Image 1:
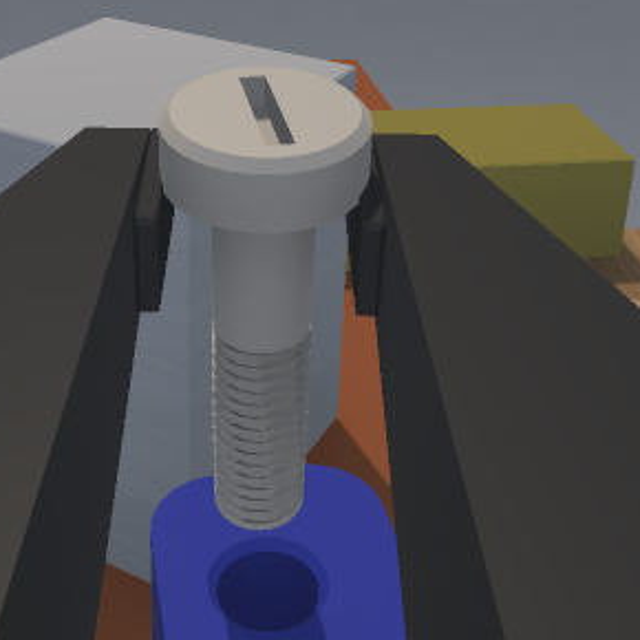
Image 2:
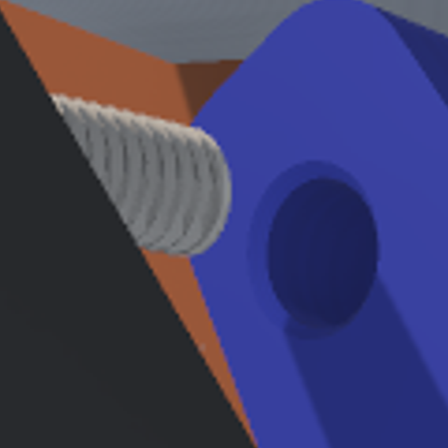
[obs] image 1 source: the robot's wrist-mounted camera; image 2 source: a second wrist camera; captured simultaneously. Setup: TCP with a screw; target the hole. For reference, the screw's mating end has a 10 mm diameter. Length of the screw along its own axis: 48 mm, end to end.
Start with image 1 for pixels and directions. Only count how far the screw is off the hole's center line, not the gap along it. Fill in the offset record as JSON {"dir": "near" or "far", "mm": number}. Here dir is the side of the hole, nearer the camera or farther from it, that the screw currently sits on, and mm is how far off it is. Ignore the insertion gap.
{"dir": "far", "mm": 2.2}
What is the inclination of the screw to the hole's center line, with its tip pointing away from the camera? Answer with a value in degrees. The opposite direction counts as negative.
6
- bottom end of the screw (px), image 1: (258, 496)
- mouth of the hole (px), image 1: (268, 582)
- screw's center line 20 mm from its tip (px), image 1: (261, 352)
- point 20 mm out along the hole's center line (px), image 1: (272, 432)
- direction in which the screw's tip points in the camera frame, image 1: [-0.02, 0.88, 0.47]
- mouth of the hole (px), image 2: (308, 247)
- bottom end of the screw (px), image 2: (188, 191)
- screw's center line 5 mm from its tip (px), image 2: (136, 180)
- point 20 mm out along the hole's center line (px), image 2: (93, 172)
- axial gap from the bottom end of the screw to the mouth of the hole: 0.99 cm
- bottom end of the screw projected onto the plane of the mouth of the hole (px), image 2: (290, 227)
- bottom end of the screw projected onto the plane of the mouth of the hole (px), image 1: (257, 567)
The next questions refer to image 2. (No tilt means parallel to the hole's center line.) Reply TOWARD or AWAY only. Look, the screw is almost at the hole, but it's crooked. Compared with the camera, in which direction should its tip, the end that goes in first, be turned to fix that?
TOWARD
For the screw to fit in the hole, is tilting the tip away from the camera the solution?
No
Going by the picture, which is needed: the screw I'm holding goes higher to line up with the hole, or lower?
lower
